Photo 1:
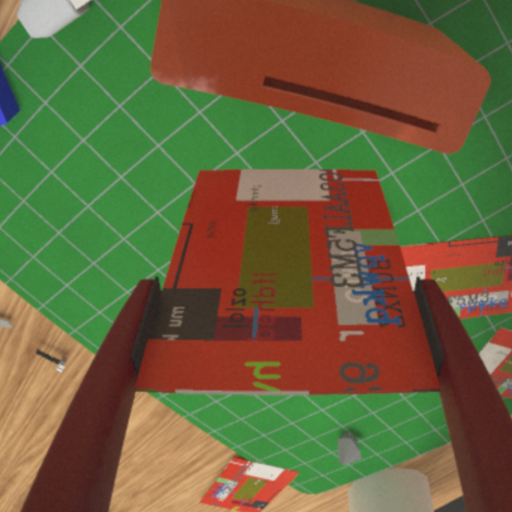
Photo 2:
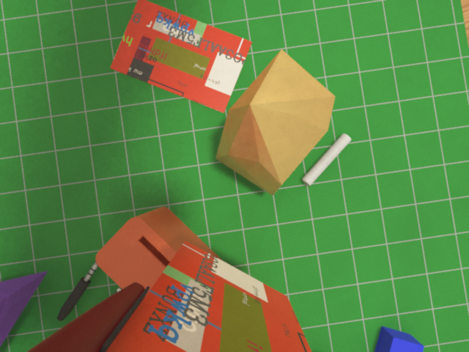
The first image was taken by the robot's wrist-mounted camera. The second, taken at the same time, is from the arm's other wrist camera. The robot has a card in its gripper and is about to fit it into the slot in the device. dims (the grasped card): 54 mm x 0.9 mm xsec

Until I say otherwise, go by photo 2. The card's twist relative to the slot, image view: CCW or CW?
CCW
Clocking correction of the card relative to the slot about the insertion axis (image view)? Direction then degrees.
CW 15 deg
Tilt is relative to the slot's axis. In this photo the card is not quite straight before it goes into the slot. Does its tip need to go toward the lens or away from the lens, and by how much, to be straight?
Away from the lens, 2°
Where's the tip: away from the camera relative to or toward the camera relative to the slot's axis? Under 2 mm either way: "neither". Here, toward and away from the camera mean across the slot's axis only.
Toward
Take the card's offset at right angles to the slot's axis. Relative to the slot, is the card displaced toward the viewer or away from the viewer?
Toward the viewer
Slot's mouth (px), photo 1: (354, 104)
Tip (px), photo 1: (287, 170)
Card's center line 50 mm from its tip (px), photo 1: (287, 268)
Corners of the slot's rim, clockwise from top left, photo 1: (264, 76), (439, 125), (435, 133), (262, 86)
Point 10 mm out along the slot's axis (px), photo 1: (358, 116)
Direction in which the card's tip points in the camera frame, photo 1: [0.00, -0.61, 0.79]
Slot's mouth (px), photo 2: (181, 277)
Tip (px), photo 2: (235, 269)
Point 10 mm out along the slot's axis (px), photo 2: (177, 285)
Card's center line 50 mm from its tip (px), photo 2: (237, 331)
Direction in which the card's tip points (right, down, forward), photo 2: [0.00, 0.00, 1.00]
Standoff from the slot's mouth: 8 mm
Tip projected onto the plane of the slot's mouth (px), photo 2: (235, 264)
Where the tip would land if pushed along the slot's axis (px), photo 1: (287, 159)
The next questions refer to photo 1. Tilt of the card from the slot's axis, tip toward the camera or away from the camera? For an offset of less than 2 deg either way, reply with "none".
none
